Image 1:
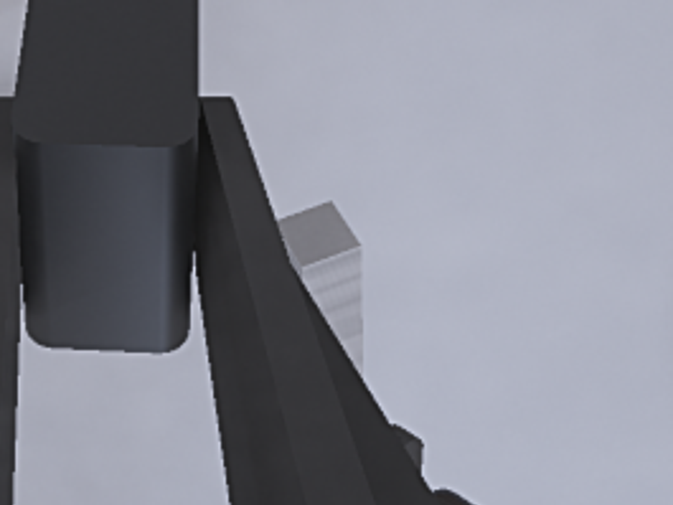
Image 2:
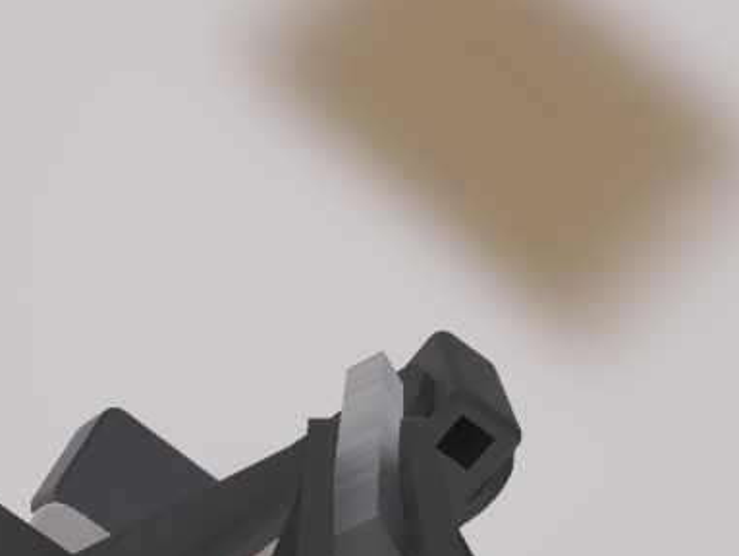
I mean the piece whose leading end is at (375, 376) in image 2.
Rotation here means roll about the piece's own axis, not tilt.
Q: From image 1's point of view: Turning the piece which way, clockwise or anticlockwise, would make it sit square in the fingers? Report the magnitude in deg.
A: Anticlockwise, 29 deg
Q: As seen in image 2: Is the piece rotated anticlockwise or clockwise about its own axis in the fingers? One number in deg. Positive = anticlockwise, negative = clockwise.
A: 29
